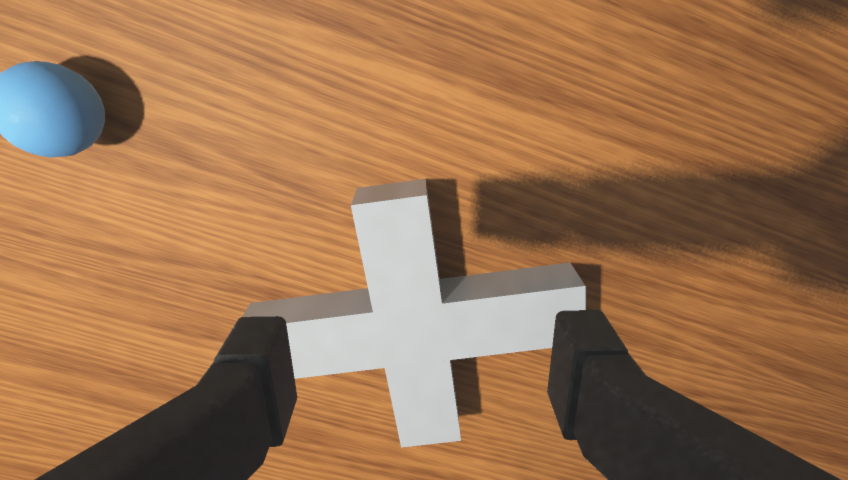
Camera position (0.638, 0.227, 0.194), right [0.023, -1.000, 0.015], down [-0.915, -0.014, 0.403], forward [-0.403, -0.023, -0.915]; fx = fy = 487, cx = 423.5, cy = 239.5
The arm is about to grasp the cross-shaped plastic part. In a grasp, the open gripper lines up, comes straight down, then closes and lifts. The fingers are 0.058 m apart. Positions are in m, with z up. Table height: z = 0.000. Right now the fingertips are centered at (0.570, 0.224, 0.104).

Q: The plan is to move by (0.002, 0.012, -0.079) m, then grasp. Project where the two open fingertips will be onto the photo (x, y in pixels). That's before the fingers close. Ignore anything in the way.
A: (308, 221) and (465, 218)

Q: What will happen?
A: The fingers miss it, and close on air.

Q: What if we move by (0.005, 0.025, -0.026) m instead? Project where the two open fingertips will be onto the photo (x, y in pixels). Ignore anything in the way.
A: (218, 282) and (434, 278)

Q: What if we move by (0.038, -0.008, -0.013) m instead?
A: (328, 180) and (594, 176)

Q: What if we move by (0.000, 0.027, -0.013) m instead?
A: (194, 325) and (429, 321)
